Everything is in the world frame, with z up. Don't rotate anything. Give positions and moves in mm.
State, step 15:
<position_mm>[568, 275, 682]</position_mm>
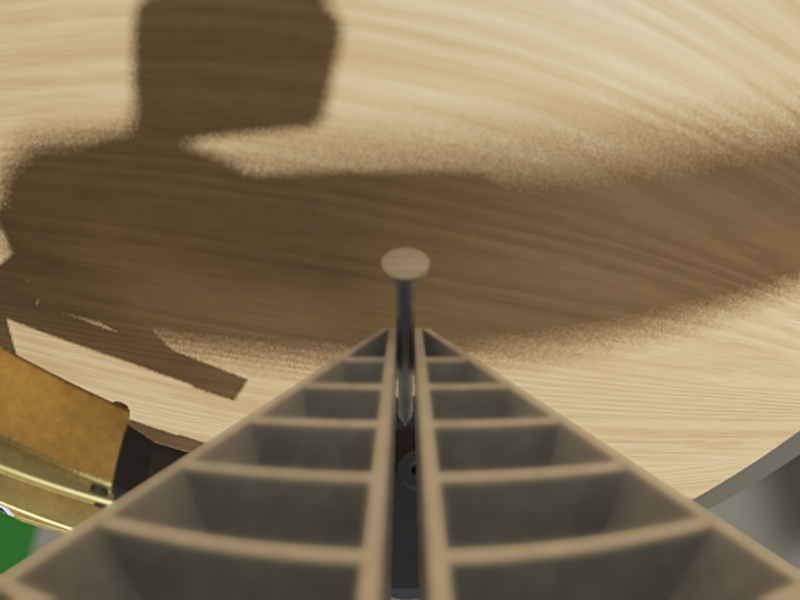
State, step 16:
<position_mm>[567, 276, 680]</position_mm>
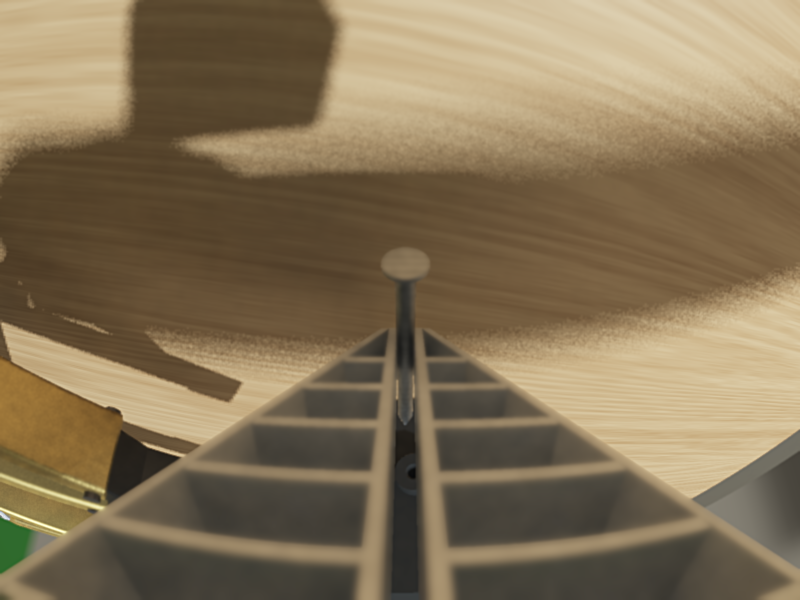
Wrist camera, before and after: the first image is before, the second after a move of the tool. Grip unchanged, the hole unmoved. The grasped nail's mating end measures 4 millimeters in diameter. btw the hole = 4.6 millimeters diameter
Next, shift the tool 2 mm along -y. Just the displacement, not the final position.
[0, -2, 0]

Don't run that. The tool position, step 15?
[568, 275, 682]
